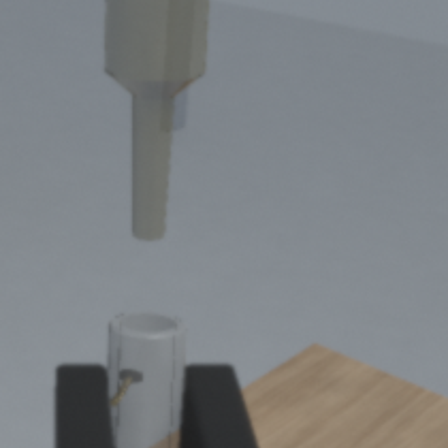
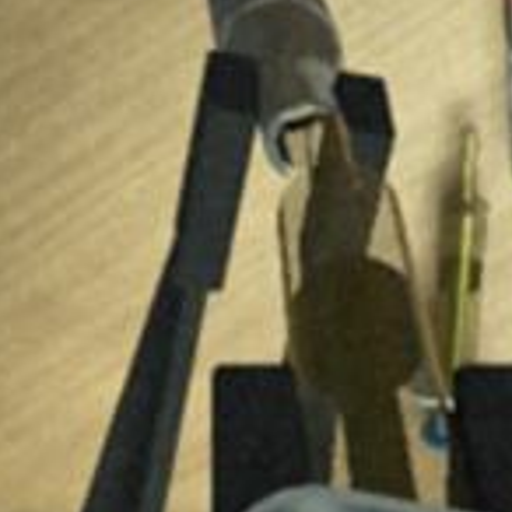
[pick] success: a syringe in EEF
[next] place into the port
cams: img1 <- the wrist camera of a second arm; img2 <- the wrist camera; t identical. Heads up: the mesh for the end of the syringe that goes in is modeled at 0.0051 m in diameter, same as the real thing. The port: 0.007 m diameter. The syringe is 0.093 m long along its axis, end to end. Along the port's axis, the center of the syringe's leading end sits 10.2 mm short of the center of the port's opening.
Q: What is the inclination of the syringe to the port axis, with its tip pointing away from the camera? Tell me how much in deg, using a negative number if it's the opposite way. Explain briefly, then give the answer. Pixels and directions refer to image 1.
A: If it were straight, the syringe would be seen about 76° from end-on
It's seen about 69° from end-on
Its back end leans 76 - 69 = 7° toward the camera, so its tip points away from the camera
Answer: 7
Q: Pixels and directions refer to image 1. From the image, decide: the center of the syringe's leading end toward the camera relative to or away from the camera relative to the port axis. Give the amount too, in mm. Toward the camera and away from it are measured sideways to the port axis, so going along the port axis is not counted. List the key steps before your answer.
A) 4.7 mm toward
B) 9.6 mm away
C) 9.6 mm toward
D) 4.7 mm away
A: Image 1: tip at [148, 235], port at [147, 322]
Image 2: tip at [324, 129], port at [306, 141]
Let g be the gap along the axis, d the offset away from image 1's camera, and s the offset to the right in image 1
s ≈ -0.3 mm
In image 1 it looks 11.1 mm out along the axis: 0.95 g + 0.32 d = 11.1
In image 2 it looks -0.7 mm out along the axis: 0.32 g - 0.8 d + 0.52 s = -0.7
Solving: g = 10.1 mm, d = 4.7 mm
Answer: D
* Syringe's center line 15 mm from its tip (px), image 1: [152, 120]
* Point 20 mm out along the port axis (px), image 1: [153, 165]
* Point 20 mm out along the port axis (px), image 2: [324, 200]
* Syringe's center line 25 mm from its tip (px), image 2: [342, 236]
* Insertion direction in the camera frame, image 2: [-0.05, -0.26, 0.96]
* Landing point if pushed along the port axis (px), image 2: [315, 102]
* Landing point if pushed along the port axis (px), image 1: [145, 311]
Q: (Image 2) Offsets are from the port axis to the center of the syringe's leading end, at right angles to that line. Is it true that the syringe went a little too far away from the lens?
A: No
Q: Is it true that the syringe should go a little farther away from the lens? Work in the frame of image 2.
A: Yes
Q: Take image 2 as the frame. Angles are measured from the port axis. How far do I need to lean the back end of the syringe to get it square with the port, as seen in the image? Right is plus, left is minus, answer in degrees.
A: 4°
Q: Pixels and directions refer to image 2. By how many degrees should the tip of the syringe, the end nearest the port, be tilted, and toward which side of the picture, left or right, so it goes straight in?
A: 4° to the left
